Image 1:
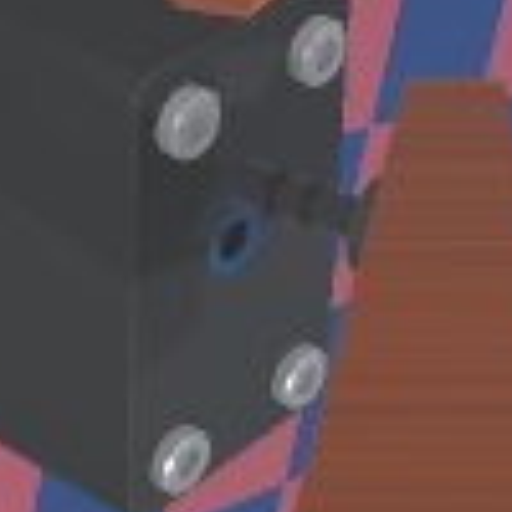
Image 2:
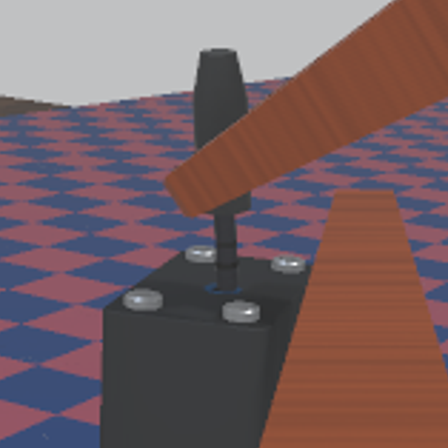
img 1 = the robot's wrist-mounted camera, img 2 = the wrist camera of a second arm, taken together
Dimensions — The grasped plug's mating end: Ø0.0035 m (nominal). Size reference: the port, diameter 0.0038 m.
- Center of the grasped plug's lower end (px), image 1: (234, 179)
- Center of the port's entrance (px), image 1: (234, 239)
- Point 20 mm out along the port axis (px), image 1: (423, 333)
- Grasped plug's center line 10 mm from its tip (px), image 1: (334, 211)
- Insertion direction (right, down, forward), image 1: [-0.80, -0.36, 0.47]
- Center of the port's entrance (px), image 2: (222, 289)
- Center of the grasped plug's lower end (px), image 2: (227, 290)
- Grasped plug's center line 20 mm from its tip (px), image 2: (223, 171)
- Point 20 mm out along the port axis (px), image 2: (228, 172)
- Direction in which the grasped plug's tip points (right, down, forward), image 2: [0.00, 0.94, 0.35]
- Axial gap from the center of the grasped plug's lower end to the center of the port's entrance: 2.2 mm
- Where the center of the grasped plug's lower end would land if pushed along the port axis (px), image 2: (227, 303)
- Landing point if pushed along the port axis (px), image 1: (213, 169)
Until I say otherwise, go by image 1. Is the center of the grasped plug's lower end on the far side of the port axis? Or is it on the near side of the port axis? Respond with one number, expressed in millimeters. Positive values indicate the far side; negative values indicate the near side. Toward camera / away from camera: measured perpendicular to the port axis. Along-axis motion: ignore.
-7.7
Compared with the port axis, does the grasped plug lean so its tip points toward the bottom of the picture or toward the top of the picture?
Down
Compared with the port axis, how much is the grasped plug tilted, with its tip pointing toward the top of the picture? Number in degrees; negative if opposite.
-7
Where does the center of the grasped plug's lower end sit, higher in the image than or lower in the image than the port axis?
Higher
